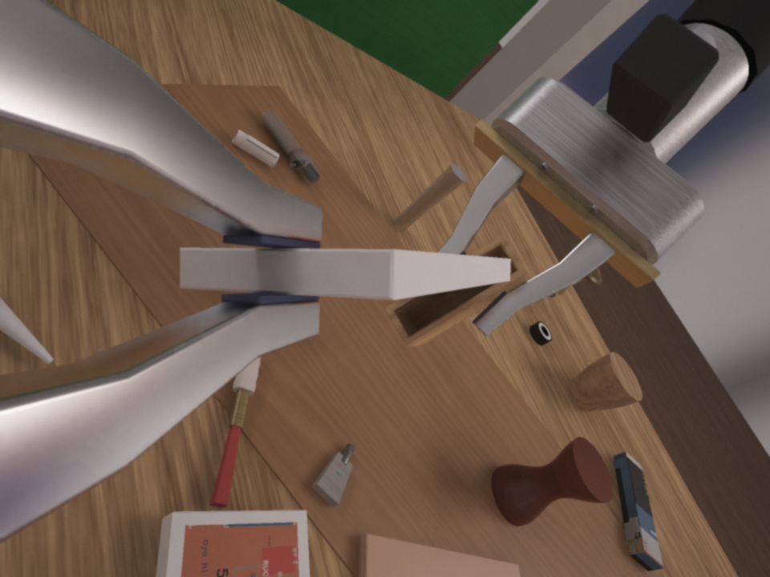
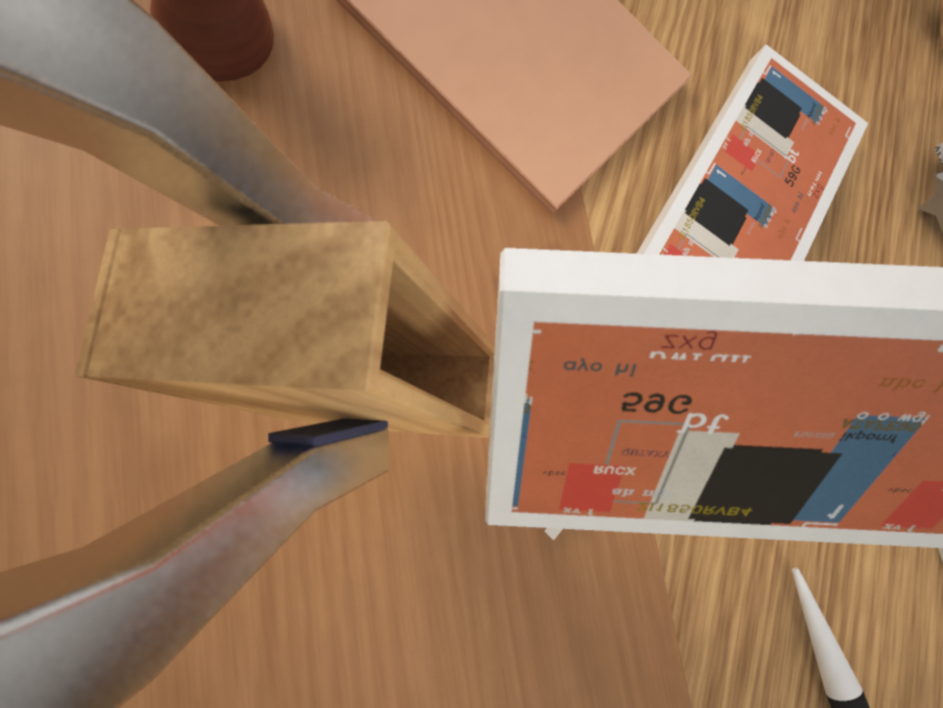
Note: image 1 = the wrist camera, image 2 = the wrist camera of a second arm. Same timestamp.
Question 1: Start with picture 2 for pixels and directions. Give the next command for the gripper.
Swing the gripped handset's rear end 14 degrees toward the camera, pivoting on its tip. Twist it 35 degrees counterclockwise, as seen from its rear end. Move the gripped handset 8 mm up in the image and 6 mm away from the camera. Then guide it straight in.
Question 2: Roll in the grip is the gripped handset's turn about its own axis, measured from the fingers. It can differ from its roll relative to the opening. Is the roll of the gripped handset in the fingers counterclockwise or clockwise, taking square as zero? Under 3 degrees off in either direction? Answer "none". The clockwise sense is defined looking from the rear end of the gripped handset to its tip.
none
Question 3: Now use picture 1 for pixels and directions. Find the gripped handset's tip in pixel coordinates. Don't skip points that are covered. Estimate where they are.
(450, 268)
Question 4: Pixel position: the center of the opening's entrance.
(453, 291)
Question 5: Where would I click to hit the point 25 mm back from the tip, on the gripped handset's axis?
(434, 268)
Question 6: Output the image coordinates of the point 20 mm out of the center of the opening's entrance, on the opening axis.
(449, 286)
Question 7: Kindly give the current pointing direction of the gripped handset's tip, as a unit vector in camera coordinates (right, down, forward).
[0.41, -0.04, 0.91]
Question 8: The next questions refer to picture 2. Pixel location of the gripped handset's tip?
(491, 408)
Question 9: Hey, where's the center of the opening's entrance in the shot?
(454, 360)
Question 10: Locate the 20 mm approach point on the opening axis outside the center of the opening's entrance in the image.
(560, 364)
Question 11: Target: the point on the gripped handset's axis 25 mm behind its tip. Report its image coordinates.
(635, 415)
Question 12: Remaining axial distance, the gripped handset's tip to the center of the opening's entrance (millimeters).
9 mm
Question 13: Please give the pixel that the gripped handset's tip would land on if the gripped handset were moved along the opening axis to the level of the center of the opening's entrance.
(442, 405)
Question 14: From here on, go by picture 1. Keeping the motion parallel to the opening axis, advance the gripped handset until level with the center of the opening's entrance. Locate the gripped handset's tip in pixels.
(452, 271)
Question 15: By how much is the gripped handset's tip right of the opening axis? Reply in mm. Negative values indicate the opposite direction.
-1
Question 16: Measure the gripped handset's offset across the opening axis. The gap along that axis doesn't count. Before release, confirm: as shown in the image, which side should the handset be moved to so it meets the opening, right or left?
Right
